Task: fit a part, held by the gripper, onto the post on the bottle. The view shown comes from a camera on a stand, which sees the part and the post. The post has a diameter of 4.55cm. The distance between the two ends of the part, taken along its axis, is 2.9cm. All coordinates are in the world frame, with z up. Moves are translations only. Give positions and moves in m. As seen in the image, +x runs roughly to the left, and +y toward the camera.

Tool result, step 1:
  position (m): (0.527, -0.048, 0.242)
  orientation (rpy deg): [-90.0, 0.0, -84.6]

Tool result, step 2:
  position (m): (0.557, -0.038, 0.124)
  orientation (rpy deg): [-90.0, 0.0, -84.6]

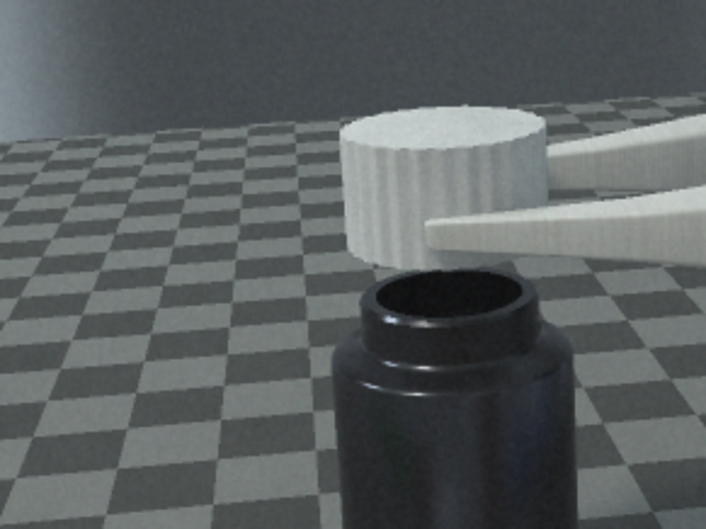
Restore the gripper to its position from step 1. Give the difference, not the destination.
(-0.030, -0.010, 0.118)
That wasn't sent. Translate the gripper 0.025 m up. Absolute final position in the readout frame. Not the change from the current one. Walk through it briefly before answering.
Now at (0.557, -0.038, 0.124)
Move by (0.000, 0.000, 0.025)
x: 0.557 + 0.000 = 0.557
y: -0.038 + 0.000 = -0.038
z: 0.124 + 0.025 = 0.149
Answer: (0.557, -0.038, 0.149)
